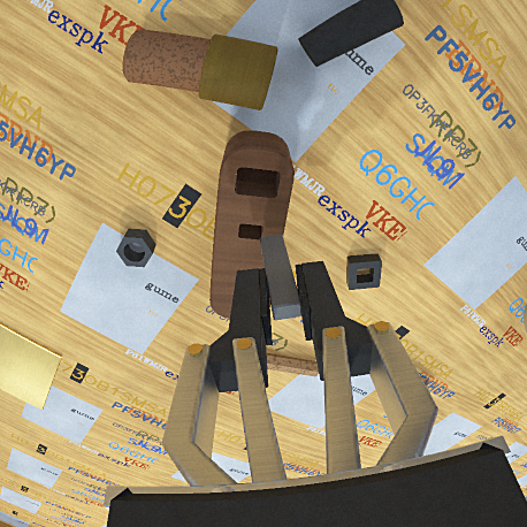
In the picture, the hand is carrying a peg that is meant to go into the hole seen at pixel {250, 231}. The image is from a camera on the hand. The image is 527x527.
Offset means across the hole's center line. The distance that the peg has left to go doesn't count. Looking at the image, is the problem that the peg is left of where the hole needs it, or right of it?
It's right of it.
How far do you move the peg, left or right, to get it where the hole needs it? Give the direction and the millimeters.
9.9 mm left
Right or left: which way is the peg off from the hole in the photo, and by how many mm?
Right, 9.9 mm
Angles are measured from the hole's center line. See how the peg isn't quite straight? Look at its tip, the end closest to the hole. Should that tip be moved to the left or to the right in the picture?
Right
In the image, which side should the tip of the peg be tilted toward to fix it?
Right
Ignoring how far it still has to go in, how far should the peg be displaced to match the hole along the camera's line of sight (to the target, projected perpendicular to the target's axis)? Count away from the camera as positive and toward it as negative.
-2.8 mm
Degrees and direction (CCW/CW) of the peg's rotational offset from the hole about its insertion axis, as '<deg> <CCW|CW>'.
14.2 CCW
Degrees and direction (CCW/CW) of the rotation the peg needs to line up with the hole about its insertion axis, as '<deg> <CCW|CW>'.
14.2 CW
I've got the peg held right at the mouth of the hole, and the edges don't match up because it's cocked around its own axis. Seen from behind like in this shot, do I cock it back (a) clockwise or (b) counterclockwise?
a
